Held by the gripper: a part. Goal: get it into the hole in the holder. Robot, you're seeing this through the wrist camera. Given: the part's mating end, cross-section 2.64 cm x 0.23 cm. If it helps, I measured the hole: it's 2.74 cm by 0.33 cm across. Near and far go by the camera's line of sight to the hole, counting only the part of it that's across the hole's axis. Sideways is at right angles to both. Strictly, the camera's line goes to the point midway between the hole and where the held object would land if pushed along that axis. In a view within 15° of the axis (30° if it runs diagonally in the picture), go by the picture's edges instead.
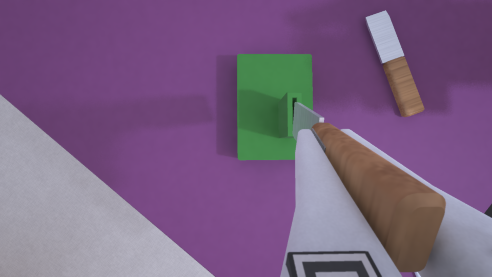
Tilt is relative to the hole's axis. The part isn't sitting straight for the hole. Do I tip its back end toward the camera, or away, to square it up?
Away
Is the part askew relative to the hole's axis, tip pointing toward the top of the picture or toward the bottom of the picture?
up
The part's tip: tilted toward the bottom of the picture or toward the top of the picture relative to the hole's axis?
up
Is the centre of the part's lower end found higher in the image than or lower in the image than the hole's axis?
lower
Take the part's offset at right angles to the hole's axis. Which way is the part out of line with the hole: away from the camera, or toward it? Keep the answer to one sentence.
It is out of line toward the camera.
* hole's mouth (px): (294, 114)
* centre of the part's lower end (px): (294, 118)
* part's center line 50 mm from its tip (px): (315, 139)
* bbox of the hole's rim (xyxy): [292, 97, 297, 130]
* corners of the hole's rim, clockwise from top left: (292, 97), (296, 97), (297, 130), (293, 130)
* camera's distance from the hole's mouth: 17.7 cm
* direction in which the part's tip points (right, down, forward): [-0.01, -0.32, 0.95]
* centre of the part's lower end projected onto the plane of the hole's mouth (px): (291, 119)
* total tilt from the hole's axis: 21°
